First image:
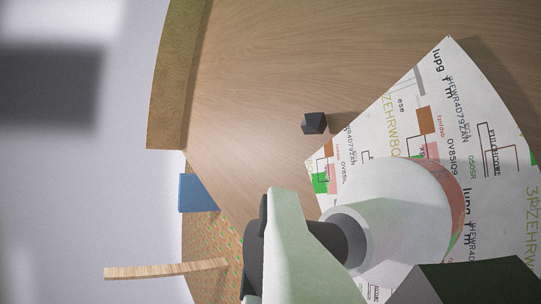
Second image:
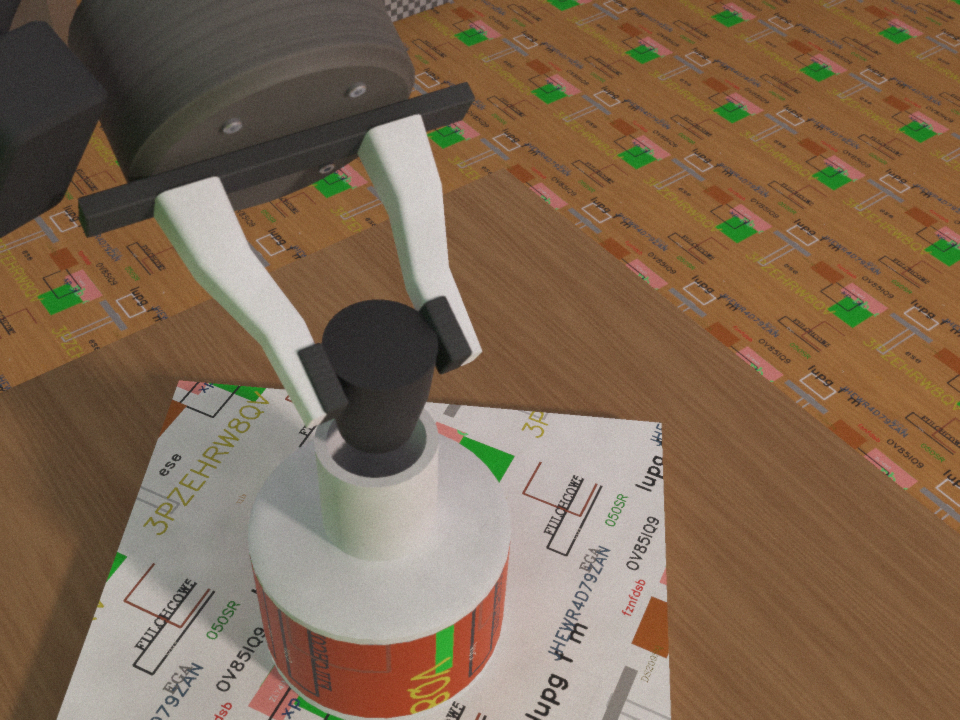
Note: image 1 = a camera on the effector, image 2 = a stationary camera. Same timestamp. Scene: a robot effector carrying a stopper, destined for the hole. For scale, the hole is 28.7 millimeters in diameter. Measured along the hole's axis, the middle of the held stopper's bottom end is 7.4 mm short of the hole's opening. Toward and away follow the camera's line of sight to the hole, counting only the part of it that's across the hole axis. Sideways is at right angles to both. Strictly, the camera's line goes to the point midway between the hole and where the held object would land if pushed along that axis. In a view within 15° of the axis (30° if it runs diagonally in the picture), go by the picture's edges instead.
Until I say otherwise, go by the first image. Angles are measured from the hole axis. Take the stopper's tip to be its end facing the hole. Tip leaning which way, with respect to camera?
Toward the camera.
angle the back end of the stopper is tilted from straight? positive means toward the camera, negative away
-4.3°
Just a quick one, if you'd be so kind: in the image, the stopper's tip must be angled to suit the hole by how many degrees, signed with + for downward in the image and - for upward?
-5.3°
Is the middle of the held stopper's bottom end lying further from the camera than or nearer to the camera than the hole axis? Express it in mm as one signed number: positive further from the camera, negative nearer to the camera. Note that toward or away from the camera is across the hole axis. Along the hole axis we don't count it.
0.0
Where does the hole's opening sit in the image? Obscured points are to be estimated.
[341, 243]
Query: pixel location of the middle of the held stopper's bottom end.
[330, 246]
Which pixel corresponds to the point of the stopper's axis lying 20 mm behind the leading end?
[292, 254]
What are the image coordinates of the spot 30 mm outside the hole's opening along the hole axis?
[290, 259]
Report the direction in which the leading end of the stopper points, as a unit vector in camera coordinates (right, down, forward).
[0.89, 0.08, 0.45]
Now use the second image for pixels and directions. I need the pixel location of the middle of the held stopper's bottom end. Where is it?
[375, 421]
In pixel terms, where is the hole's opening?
[376, 438]
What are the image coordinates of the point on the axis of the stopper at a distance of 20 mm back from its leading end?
[378, 378]
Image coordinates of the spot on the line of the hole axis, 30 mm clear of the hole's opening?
[373, 366]
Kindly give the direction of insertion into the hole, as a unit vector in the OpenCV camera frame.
[-0.04, 0.69, 0.72]
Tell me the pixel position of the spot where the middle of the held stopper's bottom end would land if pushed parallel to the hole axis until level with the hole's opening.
[376, 438]
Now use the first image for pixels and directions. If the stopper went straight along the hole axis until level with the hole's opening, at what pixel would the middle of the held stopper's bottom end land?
[341, 243]
